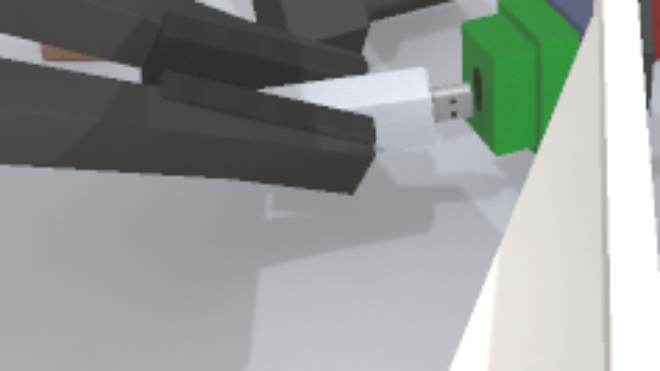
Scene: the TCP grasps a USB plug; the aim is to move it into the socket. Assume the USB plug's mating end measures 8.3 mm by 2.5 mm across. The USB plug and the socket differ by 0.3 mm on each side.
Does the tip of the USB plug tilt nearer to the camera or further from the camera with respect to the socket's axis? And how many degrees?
nearer, 18 degrees
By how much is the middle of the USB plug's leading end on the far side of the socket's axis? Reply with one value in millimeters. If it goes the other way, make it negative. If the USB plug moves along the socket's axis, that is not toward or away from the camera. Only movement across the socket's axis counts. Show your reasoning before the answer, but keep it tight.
Tip at (471, 99), socket at (477, 89)
Gap along the axis ≈ 2.1 mm
Pushed straight in, it lands at (482, 96)
Its miss has a component of 2.6 px nearer to the camera
Scale that way ≈ 2.02 px/mm
Offset = 2.6 / 2.02 = 1.3 mm
So: -1.3
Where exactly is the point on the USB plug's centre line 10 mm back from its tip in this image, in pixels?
(414, 107)
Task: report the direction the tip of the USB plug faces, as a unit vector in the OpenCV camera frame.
[0.98, -0.13, 0.11]
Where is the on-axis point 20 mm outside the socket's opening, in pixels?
(371, 116)
